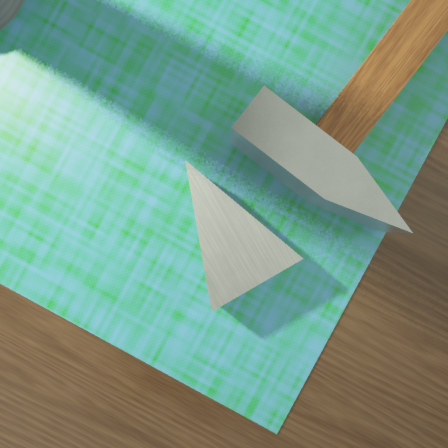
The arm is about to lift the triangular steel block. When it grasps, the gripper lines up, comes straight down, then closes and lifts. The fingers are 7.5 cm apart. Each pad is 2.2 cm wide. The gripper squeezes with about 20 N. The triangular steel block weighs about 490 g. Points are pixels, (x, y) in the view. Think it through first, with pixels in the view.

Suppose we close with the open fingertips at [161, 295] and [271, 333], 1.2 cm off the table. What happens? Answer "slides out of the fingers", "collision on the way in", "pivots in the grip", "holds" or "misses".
Way in: clear.
The fingers overlap it by 1.1 cm from their tips.
They meet a corner or a slope.
That's too steep for friction to hold.
Answer: slides out of the fingers
